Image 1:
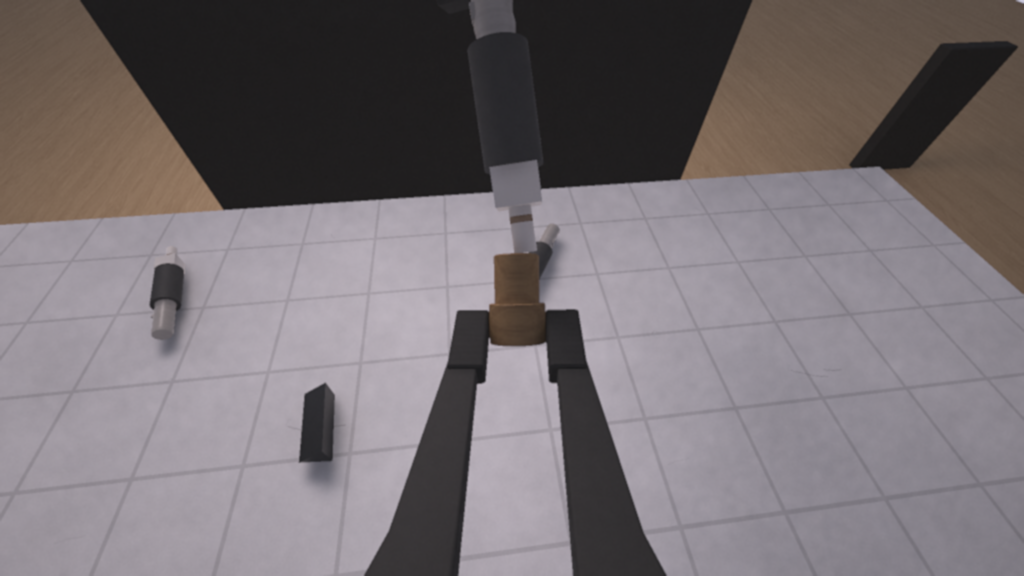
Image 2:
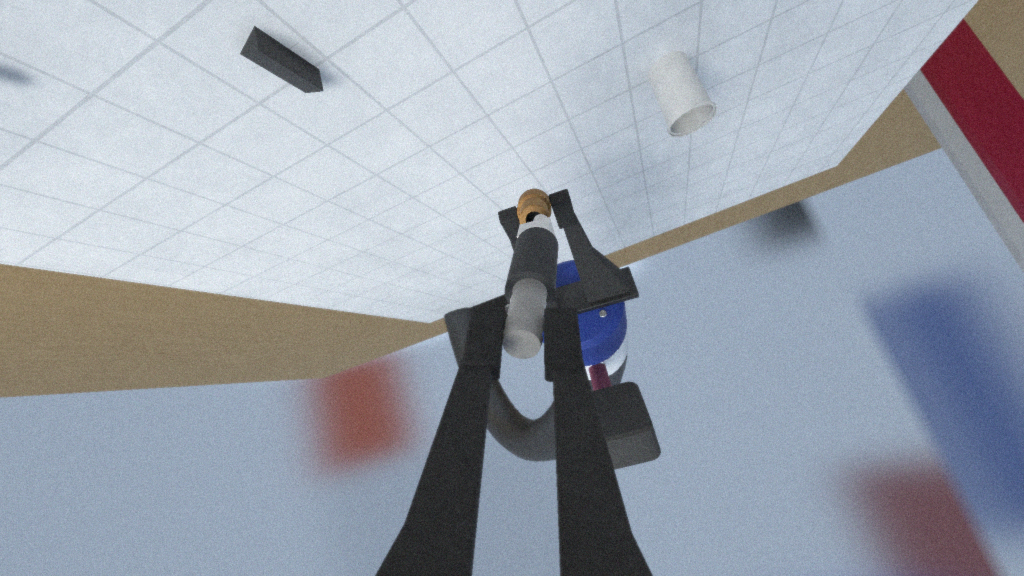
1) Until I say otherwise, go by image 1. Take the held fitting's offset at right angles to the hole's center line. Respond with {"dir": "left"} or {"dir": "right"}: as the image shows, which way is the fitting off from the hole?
{"dir": "right"}
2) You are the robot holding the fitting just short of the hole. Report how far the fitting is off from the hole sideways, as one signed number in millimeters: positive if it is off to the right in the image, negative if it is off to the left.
+2.6 mm
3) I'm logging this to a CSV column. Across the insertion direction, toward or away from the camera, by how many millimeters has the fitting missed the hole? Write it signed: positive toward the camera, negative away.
1.3
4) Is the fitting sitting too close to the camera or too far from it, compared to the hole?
Too close
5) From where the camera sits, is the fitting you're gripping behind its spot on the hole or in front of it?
In front
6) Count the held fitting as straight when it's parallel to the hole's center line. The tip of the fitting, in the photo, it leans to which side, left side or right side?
right
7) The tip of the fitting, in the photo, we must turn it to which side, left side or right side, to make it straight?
left
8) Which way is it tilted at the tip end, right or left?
right
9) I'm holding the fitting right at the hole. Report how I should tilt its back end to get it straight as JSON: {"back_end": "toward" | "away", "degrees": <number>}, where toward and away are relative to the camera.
{"back_end": "away", "degrees": 6}
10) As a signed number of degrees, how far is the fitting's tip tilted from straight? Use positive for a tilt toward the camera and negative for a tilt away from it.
-6°
